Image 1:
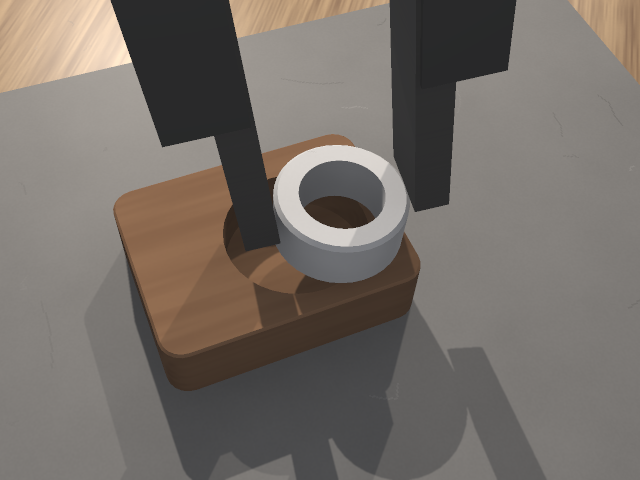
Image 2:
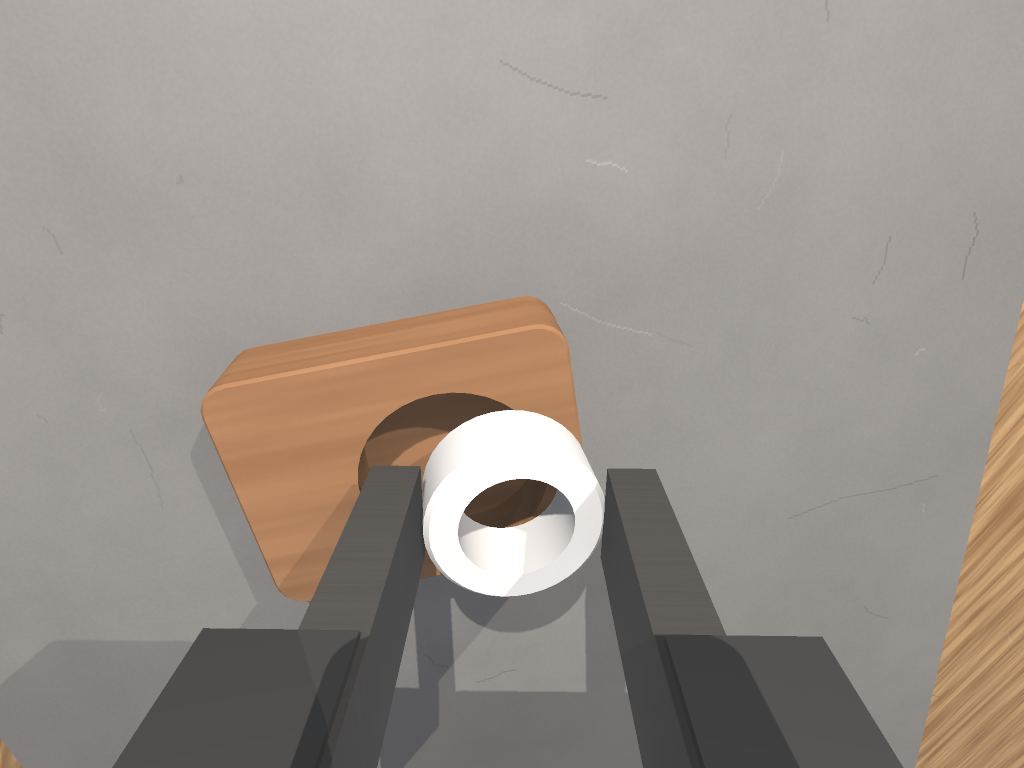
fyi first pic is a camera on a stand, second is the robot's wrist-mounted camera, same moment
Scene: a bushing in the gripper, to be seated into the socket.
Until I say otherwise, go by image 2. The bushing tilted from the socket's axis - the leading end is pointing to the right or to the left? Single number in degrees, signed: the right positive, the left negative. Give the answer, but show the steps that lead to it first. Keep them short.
Leading end at (506, 484)
10 mm back along its center line: (513, 513)
If it were straight, that would be at (511, 513)
The difference has a component of 1.9 px to the right
At about 5.05 px/mm, that's 1.9 / 5.05 = 0.4 mm
Its back end leans asin(0.4 / 10) = 2° that way, so its leading end points to the left
Final answer: -2
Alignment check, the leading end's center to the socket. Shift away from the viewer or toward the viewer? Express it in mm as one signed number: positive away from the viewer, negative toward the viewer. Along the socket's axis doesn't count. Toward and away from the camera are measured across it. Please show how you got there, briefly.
Image 2: leading end at (506, 484), socket at (454, 478)
Image 1: leading end at (337, 228), socket at (296, 231)
Let g be the gap along the axis, d the offset away from image 2's camera, and s the offset to the right in image 2
s ≈ 10.8 mm
In image 2 it looks 1.9 mm out along the axis: 0.55 g + 0.83 d - 0.06 s = 1.9
In image 1 it looks 1.0 mm out along the axis: 0.58 g - 0.78 d + 0.24 s = 1.0
Solving: g = 0.7 mm, d = 2.6 mm
Final answer: -2.6
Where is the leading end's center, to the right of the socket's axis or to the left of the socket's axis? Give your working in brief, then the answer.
Leading end at (506, 484), socket at (454, 478)
Gap along the axis ≈ 0.8 mm
Pushed straight in, it lands at (506, 482)
Its miss has a component of 51.1 px to the right
Scale that way ≈ 4.72 px/mm
Offset = 51.1 / 4.72 = 10.8 mm
Final answer: Right
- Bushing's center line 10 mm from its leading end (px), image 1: (340, 205)
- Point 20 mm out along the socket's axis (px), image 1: (297, 184)
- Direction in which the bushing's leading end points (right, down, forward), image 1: [-0.07, 0.58, 0.81]
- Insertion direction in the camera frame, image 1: [-0.03, 0.58, 0.82]
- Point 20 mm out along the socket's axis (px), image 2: (456, 539)
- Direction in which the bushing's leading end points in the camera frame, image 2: [-0.14, -0.41, 0.90]
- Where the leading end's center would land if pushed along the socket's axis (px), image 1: (337, 229)
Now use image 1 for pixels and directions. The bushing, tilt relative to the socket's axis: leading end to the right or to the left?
Left
